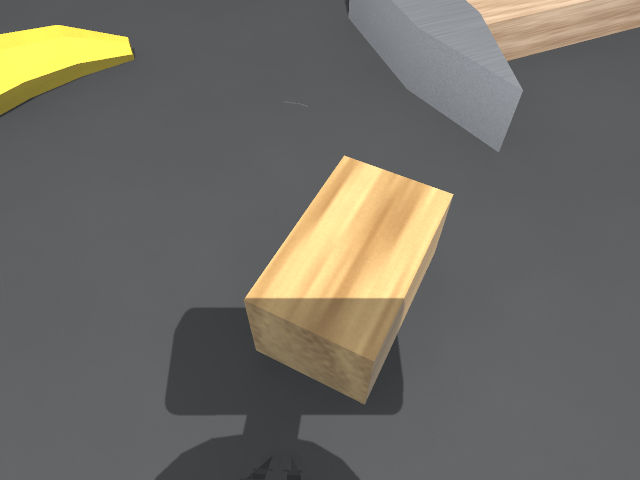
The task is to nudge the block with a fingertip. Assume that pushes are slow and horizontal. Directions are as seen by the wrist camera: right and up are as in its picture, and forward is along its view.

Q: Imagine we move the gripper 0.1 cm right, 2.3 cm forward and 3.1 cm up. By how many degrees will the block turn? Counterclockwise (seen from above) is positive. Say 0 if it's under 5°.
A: -10

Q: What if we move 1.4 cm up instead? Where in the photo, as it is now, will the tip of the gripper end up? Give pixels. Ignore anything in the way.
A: [283, 416]

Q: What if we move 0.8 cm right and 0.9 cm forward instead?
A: [315, 457]

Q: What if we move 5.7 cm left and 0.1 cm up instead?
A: [53, 469]
